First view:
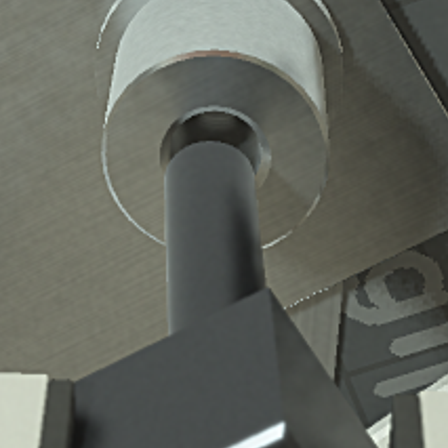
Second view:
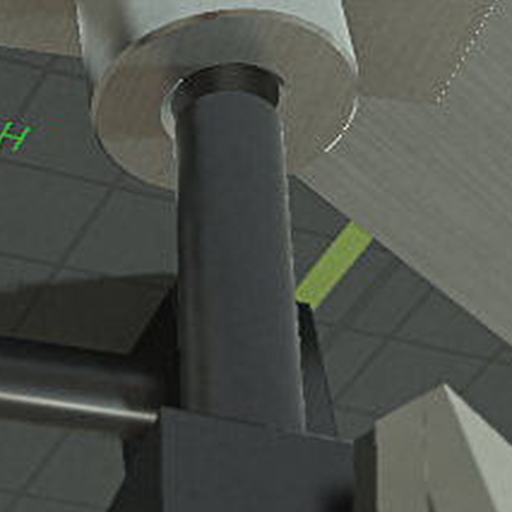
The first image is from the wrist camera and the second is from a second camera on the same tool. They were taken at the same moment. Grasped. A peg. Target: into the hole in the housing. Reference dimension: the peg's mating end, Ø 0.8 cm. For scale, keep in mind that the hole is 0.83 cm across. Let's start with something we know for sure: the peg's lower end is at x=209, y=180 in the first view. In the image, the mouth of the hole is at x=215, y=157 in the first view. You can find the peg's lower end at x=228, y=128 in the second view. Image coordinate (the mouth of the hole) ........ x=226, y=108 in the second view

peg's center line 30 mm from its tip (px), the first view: x=224, y=401
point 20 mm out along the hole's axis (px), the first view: x=210, y=271
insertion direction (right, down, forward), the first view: [0.08, -0.29, 0.95]
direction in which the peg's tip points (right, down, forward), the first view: [0.02, -0.37, 0.93]
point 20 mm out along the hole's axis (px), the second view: x=266, y=327
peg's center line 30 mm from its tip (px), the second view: x=246, y=480
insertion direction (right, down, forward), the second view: [-0.09, -0.67, 0.74]
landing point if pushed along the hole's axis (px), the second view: x=223, y=100
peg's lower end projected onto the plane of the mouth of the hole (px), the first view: x=210, y=166
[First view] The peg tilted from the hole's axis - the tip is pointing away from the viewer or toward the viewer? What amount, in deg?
toward, 4.9 deg
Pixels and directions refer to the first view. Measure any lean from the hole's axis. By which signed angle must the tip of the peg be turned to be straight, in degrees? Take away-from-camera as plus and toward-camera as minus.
+4.9°
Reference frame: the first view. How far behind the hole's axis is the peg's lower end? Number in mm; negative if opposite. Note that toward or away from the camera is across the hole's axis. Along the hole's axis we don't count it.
+0.9
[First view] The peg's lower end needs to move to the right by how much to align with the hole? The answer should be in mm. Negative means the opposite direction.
+0.4
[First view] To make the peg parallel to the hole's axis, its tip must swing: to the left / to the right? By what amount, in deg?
right, 3.5 deg
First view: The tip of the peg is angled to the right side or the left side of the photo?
It is angled to the left side.
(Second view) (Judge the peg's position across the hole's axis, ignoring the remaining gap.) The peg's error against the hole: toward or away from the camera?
Toward
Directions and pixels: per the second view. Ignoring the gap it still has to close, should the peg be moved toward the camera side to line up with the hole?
No
